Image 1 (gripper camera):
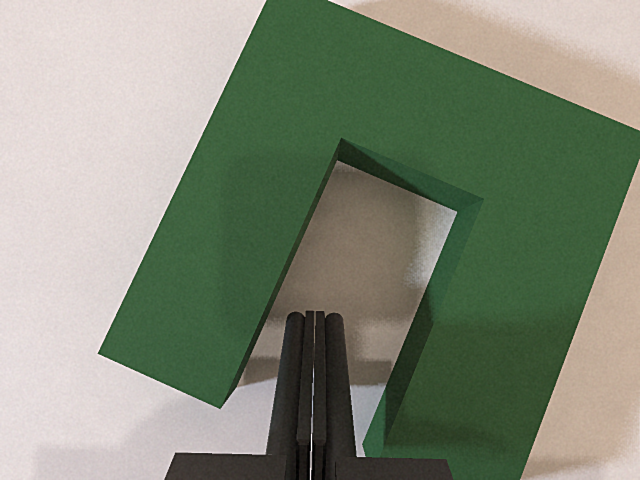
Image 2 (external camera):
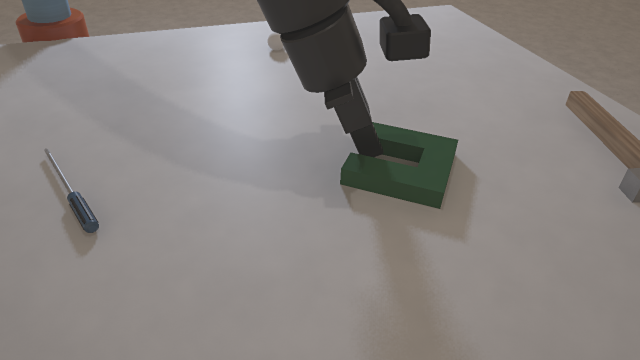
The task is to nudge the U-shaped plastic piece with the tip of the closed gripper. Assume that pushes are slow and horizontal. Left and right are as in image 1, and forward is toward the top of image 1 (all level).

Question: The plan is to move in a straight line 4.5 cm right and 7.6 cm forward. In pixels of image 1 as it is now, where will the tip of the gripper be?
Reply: (495, 39)

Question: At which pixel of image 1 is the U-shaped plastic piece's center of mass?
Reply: (383, 225)

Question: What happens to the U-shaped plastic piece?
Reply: It slides along with almost no turn.

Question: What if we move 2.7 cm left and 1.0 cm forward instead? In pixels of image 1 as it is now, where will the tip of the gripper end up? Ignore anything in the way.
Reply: (197, 307)

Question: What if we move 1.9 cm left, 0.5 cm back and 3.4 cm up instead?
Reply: (187, 421)
